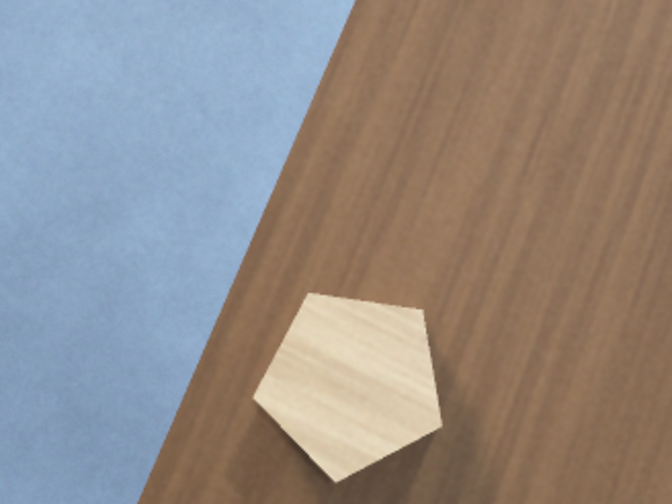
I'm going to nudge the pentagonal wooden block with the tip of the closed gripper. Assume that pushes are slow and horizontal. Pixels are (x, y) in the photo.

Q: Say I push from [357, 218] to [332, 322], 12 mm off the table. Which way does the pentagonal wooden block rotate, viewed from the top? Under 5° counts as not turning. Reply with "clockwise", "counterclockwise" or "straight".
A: counterclockwise
